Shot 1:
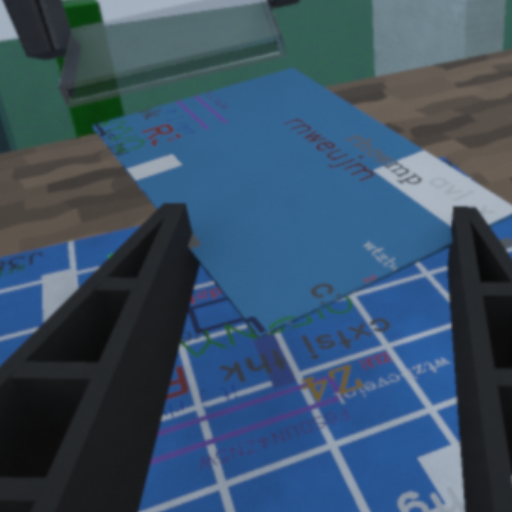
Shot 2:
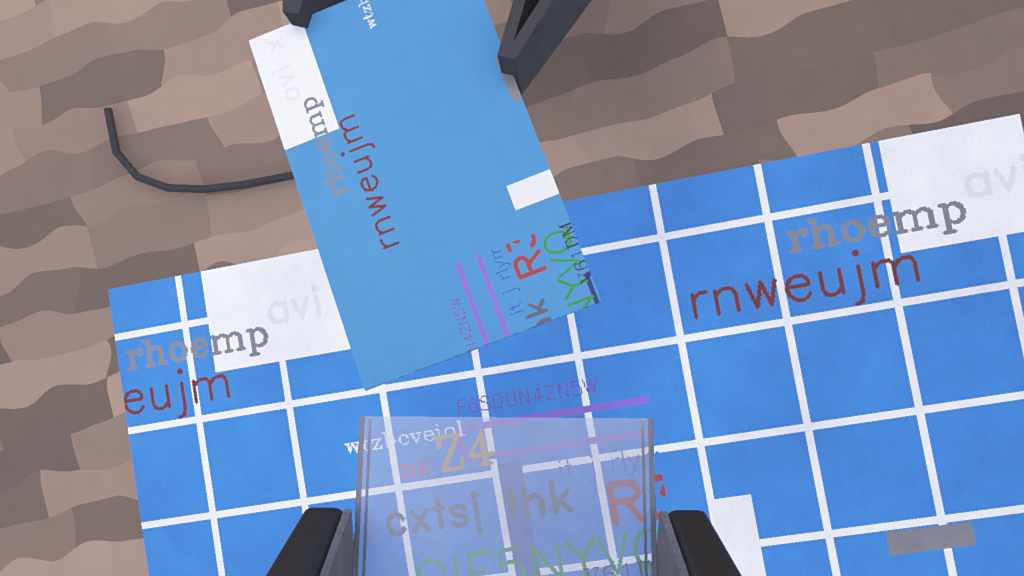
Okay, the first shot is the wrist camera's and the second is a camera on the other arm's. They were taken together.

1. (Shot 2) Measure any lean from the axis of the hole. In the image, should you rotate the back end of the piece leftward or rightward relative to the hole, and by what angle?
Rightward, 21°
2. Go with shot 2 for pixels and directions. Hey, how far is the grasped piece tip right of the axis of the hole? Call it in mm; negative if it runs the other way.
-5
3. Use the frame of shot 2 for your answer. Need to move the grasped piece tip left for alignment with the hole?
No
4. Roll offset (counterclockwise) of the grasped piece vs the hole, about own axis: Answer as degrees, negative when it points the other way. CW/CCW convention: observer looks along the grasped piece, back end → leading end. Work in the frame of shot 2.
-7
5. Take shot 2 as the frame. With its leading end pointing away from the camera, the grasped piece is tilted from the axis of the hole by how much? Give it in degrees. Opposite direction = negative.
1
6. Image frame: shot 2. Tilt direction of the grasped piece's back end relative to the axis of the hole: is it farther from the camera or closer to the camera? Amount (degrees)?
Closer, 1°
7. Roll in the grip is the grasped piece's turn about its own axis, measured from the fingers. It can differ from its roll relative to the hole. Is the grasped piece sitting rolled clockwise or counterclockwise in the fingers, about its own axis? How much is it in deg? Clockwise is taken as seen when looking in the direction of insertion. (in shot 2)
Counterclockwise, 2°
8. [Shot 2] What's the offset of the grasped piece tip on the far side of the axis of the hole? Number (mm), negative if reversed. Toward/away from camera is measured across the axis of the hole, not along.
1
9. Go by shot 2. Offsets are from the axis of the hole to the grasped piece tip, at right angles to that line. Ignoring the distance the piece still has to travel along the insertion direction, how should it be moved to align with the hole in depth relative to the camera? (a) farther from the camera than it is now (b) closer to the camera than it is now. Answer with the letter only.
b
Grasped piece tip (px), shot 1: (199, 96)
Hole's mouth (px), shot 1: (175, 70)
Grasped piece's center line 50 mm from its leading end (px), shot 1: (297, 178)
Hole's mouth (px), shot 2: (506, 417)
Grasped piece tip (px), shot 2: (482, 347)
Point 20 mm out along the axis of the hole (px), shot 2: (507, 321)
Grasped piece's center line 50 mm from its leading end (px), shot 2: (406, 136)
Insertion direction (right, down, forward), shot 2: [-0.01, 0.98, -0.18]
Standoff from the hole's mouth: 15 mm
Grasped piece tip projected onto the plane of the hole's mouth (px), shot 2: (481, 417)
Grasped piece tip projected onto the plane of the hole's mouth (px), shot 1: (196, 70)
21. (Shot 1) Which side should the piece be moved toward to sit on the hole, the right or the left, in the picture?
left
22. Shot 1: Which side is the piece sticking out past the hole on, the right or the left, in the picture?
right
